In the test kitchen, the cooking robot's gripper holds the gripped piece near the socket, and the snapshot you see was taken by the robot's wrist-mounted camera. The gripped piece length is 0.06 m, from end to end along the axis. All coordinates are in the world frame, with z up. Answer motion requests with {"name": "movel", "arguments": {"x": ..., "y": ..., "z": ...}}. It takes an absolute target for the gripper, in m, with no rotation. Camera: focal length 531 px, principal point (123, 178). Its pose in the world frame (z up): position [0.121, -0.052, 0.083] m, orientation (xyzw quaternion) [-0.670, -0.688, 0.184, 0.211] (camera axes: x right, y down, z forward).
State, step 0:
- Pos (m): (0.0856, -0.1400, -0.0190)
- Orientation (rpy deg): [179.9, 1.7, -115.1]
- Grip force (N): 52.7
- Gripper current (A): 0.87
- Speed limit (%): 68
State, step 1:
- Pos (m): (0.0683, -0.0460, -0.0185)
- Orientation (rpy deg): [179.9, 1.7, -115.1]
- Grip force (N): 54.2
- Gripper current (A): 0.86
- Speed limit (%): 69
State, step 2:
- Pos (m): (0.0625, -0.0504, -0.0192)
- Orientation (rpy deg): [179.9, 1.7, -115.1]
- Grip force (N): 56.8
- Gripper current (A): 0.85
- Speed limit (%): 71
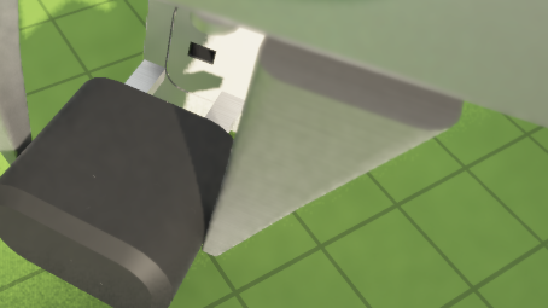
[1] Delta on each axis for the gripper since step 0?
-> (-0.0231, 0.0896, -0.0002)
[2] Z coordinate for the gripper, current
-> -0.0192
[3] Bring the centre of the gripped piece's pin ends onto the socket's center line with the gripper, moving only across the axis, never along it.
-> {"name": "movel", "arguments": {"x": 0.0663, "y": -0.0423, "z": -0.0193}}
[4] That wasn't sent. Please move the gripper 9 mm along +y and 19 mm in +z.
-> {"name": "movel", "arguments": {"x": 0.0625, "y": -0.0414, "z": -0.0002}}
